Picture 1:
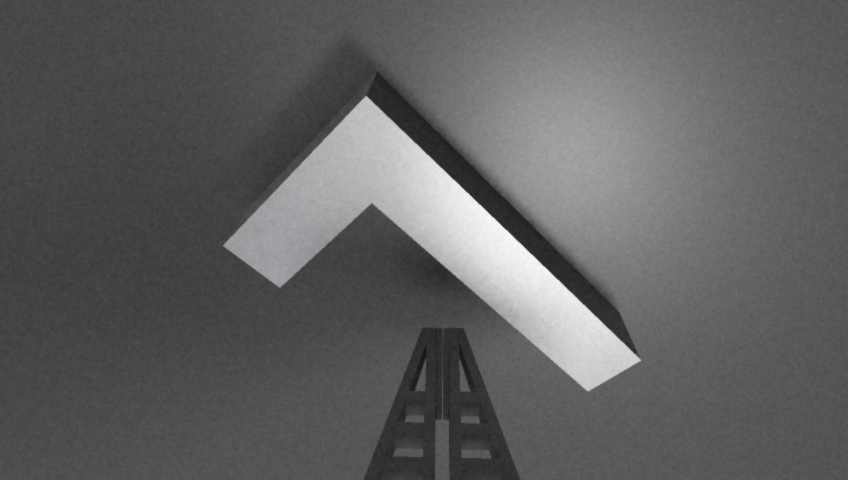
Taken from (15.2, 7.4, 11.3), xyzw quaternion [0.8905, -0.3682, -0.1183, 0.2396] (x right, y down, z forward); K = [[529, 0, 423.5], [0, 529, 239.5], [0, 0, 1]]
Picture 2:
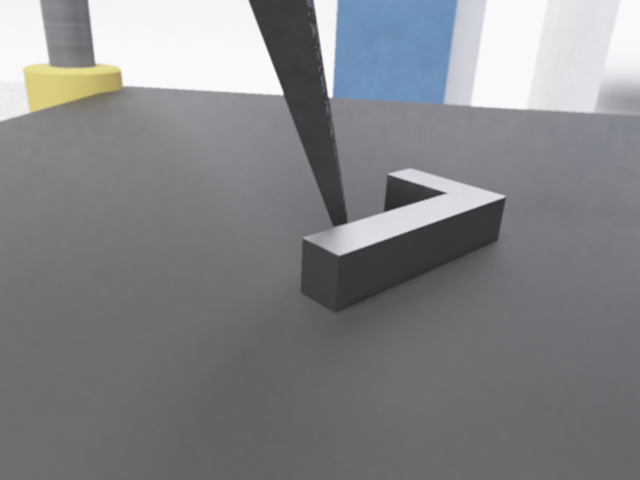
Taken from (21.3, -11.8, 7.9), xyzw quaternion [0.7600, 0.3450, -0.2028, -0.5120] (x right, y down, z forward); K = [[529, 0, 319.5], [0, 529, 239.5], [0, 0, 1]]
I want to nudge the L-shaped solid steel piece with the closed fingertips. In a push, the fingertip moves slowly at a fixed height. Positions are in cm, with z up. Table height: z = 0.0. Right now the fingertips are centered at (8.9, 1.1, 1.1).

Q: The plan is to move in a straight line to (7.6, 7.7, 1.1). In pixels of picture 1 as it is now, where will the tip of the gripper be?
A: (189, 201)

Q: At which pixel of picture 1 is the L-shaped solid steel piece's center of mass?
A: (444, 234)

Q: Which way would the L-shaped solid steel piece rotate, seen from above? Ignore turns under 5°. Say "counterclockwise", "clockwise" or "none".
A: clockwise

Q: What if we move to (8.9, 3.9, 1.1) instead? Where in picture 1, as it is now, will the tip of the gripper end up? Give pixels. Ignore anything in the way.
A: (359, 267)
